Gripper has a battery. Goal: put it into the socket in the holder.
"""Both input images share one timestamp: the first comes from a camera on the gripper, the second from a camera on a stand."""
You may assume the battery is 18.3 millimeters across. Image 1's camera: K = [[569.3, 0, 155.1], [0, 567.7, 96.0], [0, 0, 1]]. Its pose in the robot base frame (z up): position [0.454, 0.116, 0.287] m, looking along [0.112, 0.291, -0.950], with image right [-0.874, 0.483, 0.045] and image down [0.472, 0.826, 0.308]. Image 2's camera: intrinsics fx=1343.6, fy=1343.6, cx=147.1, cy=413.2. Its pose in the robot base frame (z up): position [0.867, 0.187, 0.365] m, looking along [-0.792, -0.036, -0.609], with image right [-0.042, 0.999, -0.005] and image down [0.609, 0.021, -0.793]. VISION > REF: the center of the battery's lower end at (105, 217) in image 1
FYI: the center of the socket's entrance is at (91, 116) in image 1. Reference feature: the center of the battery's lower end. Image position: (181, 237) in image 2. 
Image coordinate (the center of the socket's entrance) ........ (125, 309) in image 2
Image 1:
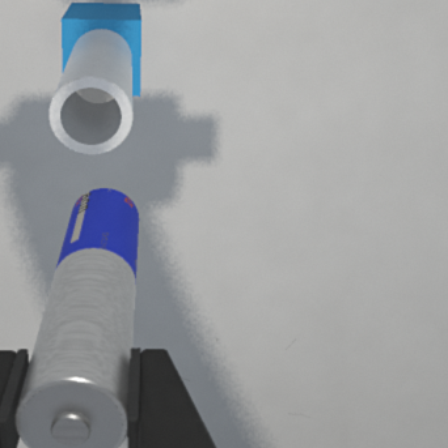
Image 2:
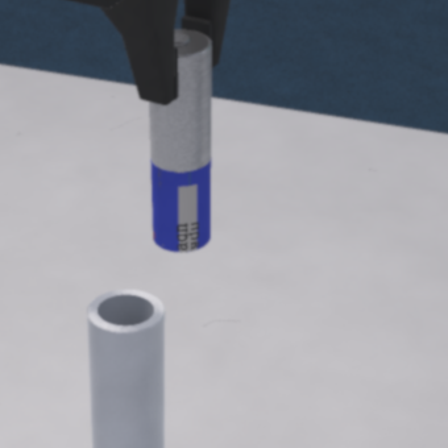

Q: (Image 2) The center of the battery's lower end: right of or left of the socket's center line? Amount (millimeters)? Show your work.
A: Tip at (181, 237), socket at (125, 309)
Gap along the axis ≈ 30.3 mm
Pushed straight in, it lands at (180, 318)
Its miss has a component of 55.0 px right
Scale that way ≈ 3.03 px/mm
Offset = 55.0 / 3.03 = 18.2 mm
Final answer: 18.2 mm right

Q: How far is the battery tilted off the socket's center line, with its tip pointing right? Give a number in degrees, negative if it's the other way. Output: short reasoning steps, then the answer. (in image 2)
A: Tip at (181, 237)
50 mm back along its center line: (179, 91)
If it were straight, that would be at (183, 88)
The difference has a component of 3.8 px left
At about 3.43 px/mm, that's 3.8 / 3.43 = 1.1 mm
Its back end leans asin(1.1 / 50) = 1° that way, so its tip points right
Final answer: 1

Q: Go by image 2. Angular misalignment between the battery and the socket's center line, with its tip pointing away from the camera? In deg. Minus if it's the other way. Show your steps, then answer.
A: If it were straight, the battery would be seen about 60° from end-on
It's seen about 58° from end-on
Its back end leans 60 - 58 = 2° closer to the camera, so its tip points farther from the camera
Final answer: 2

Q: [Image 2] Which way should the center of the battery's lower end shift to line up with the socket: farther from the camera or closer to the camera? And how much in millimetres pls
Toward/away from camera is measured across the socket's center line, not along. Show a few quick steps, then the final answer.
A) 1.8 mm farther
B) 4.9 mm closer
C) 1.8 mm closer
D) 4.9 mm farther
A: Image 2: tip at (181, 237), socket at (125, 309)
Image 1: tip at (105, 217), socket at (91, 116)
Let g be the gap along the axis, d the offset away from image 2's camera, and s the offset to the right in image 2
s ≈ 18.1 mm
In image 2 it looks 22.4 mm out along the axis: 0.84 g + 0.55 d - 0.01 s = 22.4
In image 1 it looks 26.2 mm out along the axis: 0.35 g - 0.64 d + 0.69 s = 26.2
Solving: g = 30.1 mm, d = -4.9 mm
Final answer: D
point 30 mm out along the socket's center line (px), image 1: (83, 156)
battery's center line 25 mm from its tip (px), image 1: (96, 274)
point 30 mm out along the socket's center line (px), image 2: (124, 230)
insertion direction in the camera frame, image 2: [0.01, 0.79, 0.61]
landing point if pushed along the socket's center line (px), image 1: (109, 169)

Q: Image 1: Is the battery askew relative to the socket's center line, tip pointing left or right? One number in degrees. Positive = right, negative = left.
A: 3

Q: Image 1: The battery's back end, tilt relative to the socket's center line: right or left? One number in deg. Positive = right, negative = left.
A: -3
